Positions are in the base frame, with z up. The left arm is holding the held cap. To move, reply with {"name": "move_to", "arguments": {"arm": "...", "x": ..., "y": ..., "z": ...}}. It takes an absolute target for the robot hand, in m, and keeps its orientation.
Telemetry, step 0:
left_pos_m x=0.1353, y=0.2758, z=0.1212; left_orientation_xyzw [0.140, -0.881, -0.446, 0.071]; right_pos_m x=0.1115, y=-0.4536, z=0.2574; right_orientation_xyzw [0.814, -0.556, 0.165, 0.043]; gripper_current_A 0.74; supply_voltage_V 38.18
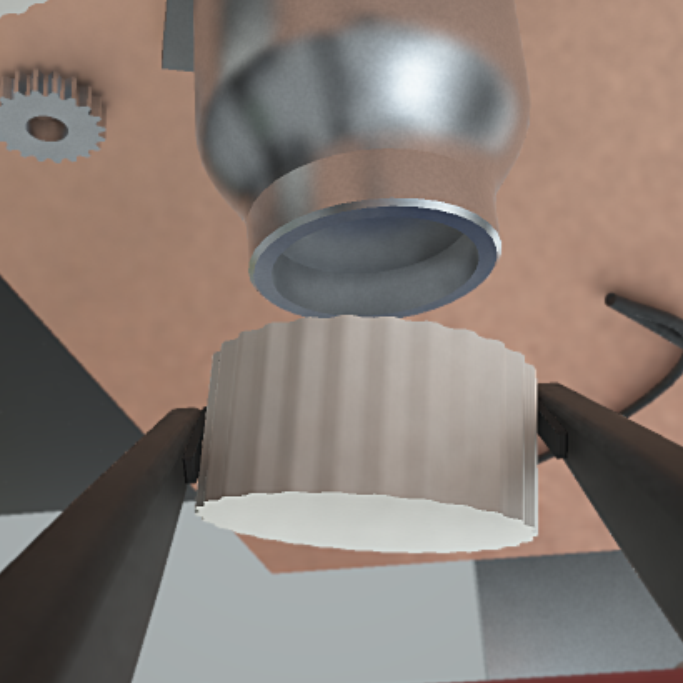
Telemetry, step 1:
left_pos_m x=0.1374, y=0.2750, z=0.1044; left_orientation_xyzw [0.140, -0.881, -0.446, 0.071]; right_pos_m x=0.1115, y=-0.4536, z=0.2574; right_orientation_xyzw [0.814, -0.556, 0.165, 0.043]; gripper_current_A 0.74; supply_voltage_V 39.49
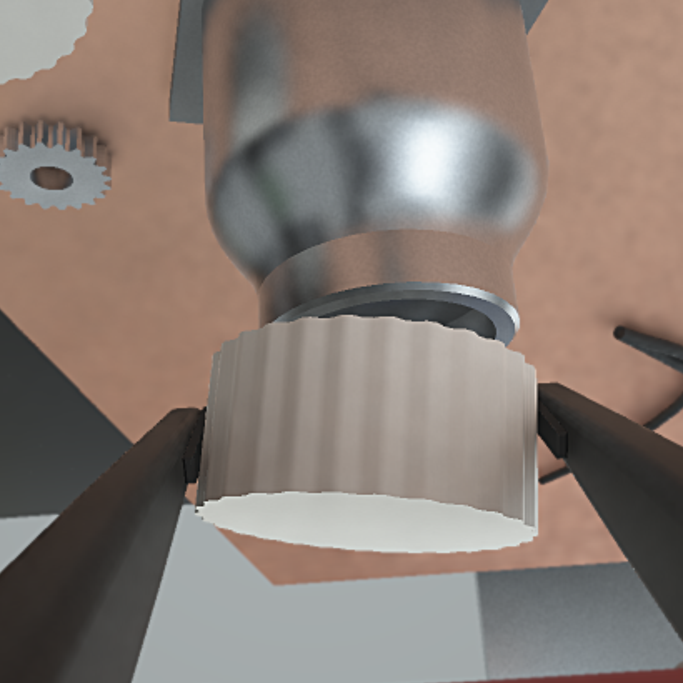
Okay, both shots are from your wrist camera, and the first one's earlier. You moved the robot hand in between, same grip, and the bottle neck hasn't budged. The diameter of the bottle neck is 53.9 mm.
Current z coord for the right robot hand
0.2574 m
